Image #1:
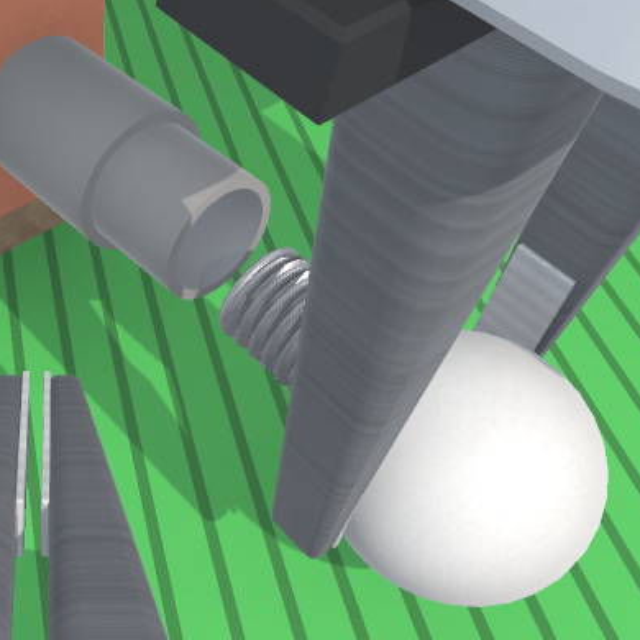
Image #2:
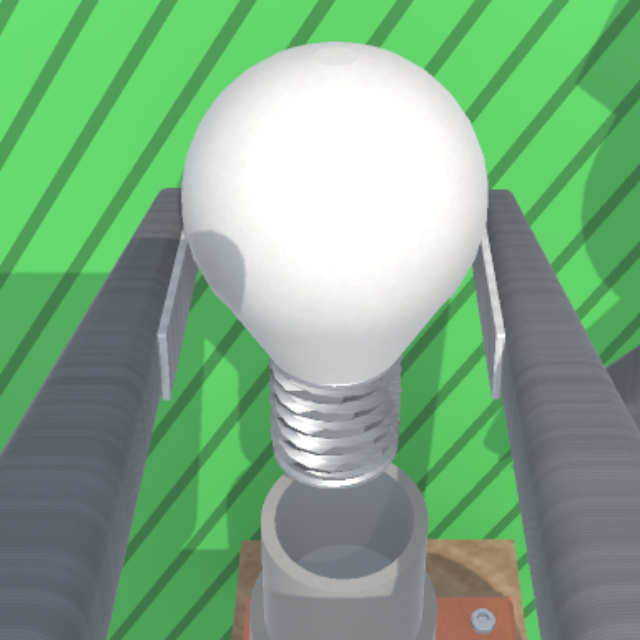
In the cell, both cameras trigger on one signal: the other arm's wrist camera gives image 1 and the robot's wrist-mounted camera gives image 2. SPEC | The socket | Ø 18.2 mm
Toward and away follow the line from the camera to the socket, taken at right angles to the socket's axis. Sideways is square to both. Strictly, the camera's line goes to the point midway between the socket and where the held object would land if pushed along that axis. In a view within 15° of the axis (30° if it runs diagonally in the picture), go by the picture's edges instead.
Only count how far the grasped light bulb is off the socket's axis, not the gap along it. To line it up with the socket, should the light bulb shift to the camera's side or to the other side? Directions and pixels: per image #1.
the camera's side

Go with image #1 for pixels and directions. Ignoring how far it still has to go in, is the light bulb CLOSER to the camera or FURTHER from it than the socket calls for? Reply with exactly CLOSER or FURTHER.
FURTHER

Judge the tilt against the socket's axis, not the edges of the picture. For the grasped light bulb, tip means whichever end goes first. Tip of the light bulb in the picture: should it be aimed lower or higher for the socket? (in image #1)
lower

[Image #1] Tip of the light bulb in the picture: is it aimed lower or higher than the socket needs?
higher

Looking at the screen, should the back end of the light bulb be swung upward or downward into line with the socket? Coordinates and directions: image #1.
upward

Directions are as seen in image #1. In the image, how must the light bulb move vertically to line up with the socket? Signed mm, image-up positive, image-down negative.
+2.4 mm

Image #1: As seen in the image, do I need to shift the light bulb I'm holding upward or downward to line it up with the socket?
upward

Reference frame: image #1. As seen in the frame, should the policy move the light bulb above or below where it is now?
Above

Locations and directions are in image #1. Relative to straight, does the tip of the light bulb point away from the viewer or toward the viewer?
toward

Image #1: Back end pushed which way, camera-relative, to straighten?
Toward the camera.

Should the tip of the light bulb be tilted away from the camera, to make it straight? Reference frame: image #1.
Yes
